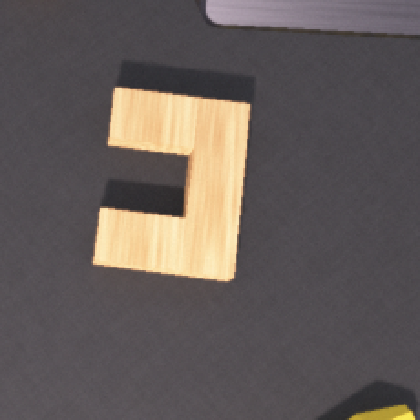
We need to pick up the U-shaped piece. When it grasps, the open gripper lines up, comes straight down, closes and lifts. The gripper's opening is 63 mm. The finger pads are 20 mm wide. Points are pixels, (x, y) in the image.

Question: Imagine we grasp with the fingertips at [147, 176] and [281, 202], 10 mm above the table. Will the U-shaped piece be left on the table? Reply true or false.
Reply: false
